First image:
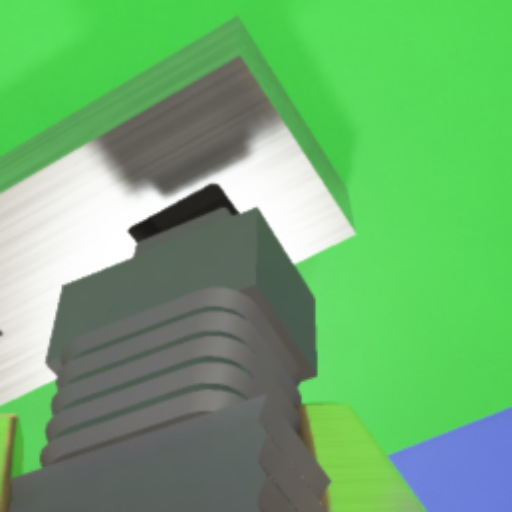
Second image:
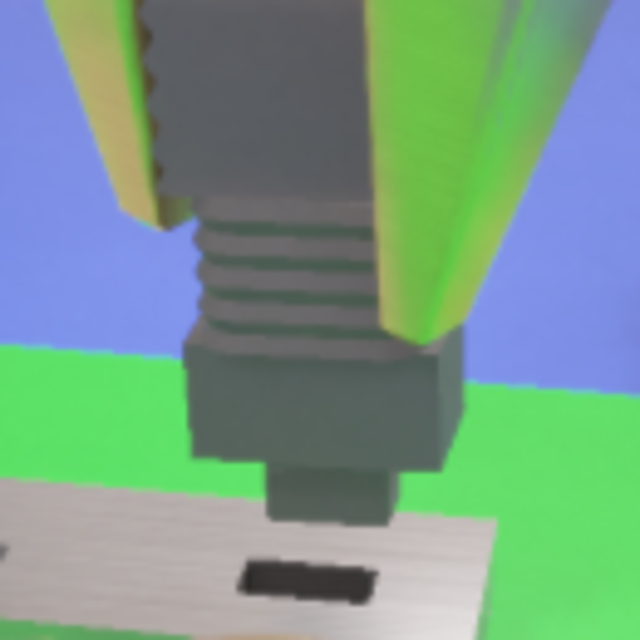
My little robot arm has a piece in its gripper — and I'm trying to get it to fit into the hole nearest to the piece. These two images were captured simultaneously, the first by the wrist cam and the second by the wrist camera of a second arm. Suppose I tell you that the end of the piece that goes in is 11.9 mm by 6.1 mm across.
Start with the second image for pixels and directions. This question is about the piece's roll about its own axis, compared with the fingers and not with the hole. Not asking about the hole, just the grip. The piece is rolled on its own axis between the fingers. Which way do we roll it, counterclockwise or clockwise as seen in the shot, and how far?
Clockwise, 29.7°
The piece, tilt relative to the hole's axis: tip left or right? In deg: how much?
3.6° right
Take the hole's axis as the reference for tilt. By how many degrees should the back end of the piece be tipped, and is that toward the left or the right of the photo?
3.6°, toward the right.
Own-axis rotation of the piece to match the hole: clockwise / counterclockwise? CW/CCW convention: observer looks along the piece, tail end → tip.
counterclockwise
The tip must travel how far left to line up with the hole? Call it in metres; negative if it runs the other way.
0.0024
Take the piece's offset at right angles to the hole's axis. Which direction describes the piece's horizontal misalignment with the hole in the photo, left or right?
Right
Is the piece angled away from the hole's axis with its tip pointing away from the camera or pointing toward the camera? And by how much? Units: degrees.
0.5° toward
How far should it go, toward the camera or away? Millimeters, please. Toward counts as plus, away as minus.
+1.5 mm
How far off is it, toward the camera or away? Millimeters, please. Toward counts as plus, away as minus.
-1.5 mm
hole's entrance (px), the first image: (186, 226)
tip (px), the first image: (192, 243)
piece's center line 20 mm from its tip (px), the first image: (181, 372)
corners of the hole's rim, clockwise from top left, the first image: (124, 229), (216, 180), (248, 223), (157, 269)
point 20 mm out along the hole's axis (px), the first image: (184, 340)
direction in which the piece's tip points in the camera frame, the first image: [0.03, -0.73, 0.68]
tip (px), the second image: (334, 509)
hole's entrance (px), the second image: (307, 581)
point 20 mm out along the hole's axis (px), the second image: (310, 391)
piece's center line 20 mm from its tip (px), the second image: (324, 314)
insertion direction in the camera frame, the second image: [-0.02, 0.87, 0.50]
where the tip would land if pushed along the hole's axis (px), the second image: (333, 573)
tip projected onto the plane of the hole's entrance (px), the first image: (193, 207)
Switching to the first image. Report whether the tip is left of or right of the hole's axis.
right
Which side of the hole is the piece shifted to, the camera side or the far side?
The camera side, 2.7 mm.
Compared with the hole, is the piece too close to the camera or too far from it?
Too close
